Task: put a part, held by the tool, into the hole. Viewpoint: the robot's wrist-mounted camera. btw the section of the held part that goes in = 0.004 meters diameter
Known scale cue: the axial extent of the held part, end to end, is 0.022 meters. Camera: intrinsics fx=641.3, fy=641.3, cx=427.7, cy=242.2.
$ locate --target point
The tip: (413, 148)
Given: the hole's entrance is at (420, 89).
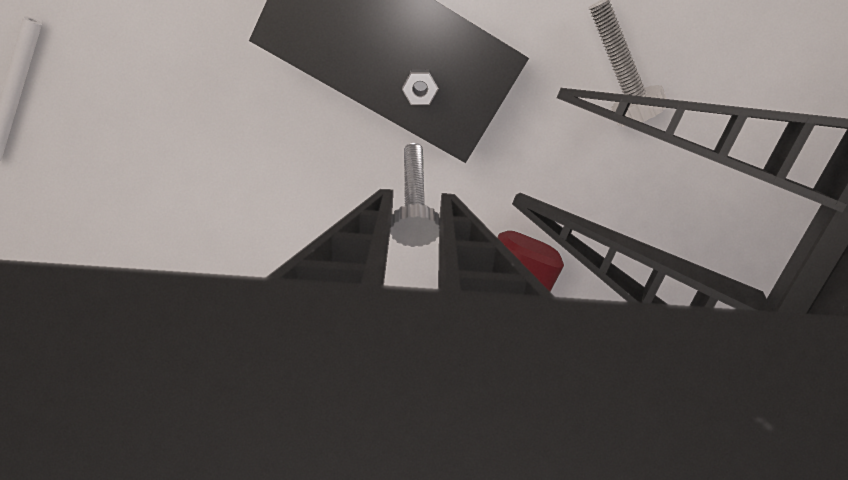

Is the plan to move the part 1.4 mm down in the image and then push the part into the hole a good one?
No. That move goes the wrong way. Tilt the part's tail end 32.5° up in the image, pivoting on its tip. Shift the part 1.4 mm up in the image. Then slide it straight in.
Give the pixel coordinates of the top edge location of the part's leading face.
(413, 141)
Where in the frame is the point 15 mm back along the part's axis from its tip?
(414, 204)
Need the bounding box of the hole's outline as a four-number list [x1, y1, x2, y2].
[412, 81, 427, 96]
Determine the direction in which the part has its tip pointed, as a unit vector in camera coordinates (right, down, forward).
[-0.03, -0.81, 0.59]
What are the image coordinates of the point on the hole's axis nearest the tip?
(413, 142)
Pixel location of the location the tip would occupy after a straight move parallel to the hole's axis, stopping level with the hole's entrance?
(419, 93)
